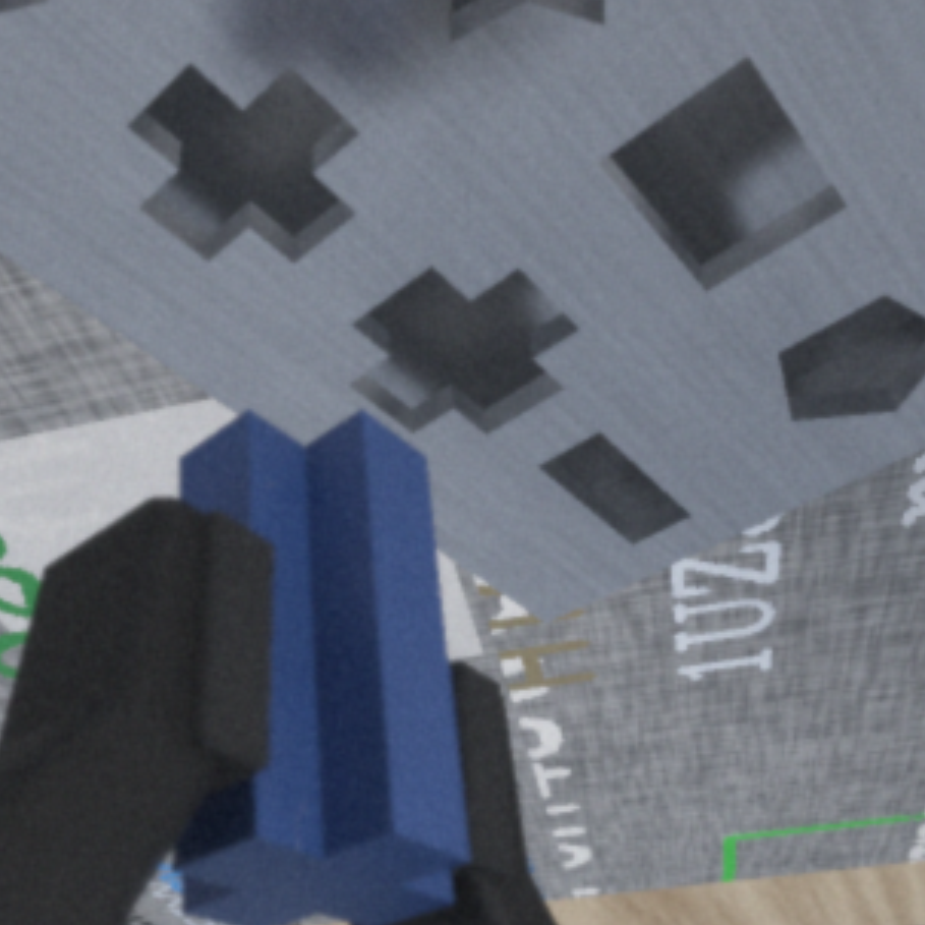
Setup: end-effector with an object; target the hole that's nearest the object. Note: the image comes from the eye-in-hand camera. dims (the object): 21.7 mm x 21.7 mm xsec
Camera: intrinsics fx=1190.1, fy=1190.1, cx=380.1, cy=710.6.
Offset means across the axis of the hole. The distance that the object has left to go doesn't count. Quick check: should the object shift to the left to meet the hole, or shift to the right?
It should shift to the left.

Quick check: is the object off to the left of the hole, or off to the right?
It's off to the right.

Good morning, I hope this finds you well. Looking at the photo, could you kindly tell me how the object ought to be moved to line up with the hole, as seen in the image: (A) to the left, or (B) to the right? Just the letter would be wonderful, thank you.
A

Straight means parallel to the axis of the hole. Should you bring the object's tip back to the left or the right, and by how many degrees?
The right, 2°

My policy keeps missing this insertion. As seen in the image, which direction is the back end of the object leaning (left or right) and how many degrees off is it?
Right, 2 degrees

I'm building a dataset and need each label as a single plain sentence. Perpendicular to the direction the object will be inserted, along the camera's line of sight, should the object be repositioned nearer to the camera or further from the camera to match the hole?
It should be repositioned nearer to the camera.

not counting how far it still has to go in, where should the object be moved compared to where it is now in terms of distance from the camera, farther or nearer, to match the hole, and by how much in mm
nearer, 5 mm
